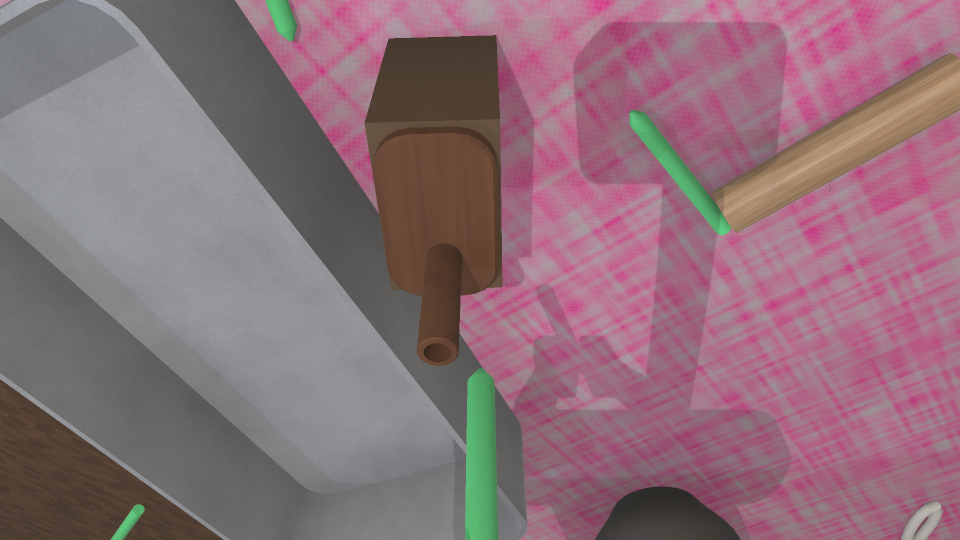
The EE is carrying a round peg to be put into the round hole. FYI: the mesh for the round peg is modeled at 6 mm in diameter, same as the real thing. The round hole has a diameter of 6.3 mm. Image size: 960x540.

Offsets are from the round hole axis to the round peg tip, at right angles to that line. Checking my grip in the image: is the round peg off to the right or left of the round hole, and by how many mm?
Right, 9.9 mm

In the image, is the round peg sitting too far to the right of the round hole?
Yes

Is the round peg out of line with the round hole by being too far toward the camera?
No
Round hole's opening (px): (437, 352)
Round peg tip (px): (481, 370)
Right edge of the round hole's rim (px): (451, 353)
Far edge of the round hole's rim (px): (437, 362)
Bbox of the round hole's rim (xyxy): [423, 343, 451, 362]
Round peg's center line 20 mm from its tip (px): (481, 445)
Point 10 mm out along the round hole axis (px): (435, 386)
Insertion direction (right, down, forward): [0.00, -0.65, 0.76]
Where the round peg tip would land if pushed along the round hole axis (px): (481, 357)
